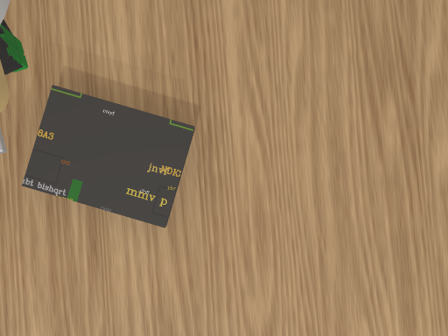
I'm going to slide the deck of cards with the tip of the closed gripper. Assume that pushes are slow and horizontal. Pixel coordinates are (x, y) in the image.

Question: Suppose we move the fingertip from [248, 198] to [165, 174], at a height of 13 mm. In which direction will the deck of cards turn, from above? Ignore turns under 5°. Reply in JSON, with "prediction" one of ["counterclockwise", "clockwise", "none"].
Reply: {"prediction": "none"}

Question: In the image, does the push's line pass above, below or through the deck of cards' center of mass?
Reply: Through it

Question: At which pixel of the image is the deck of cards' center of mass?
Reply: [110, 156]

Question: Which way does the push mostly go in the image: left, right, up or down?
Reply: left
